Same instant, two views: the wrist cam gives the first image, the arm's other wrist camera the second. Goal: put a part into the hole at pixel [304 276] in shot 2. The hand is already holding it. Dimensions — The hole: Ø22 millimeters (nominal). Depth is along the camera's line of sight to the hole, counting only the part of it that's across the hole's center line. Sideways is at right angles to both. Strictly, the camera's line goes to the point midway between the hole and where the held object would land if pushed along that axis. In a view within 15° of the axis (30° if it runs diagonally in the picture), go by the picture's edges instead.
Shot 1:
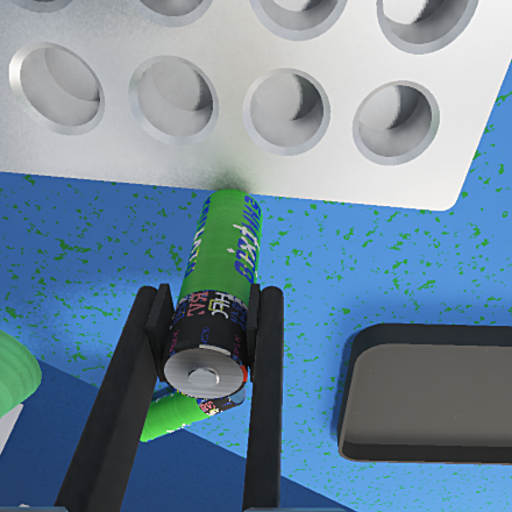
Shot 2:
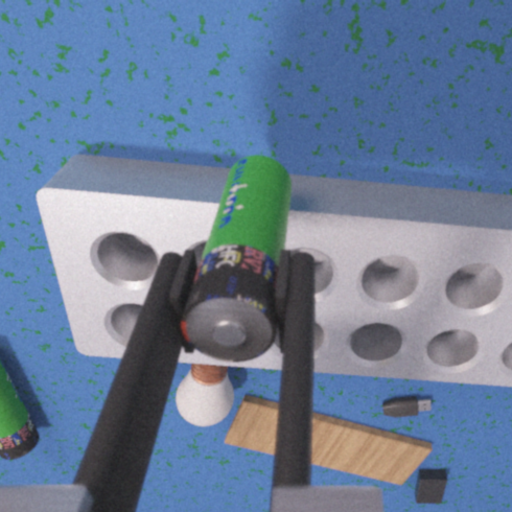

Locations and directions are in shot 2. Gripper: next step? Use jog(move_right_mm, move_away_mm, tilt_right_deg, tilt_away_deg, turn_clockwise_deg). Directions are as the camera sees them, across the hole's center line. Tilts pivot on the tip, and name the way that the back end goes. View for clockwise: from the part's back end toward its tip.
jog(19.4, 35.3, -1, -1, 0)
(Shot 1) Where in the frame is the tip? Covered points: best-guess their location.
[232, 215]
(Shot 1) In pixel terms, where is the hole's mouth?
[174, 103]
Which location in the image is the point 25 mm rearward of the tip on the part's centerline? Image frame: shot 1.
[224, 260]
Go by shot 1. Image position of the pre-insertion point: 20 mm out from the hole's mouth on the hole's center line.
[160, 134]
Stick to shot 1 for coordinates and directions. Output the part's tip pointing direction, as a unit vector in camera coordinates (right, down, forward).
[0.01, -0.69, 0.72]
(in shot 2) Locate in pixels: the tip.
[259, 184]
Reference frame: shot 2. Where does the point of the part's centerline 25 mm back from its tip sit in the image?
[251, 224]
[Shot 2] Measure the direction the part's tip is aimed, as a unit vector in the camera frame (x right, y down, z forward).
[0.00, -0.62, 0.79]
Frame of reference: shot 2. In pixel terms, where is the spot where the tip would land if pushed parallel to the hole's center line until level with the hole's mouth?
[259, 183]
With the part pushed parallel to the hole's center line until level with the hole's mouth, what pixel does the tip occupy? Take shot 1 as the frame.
[232, 215]
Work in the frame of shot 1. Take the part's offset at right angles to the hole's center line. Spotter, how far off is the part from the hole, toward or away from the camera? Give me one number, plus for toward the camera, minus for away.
-31 mm
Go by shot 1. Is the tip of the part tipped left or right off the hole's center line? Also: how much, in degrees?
Right, 0.7°
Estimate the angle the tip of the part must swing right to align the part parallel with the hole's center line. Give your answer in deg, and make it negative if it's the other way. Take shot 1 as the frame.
-0.7
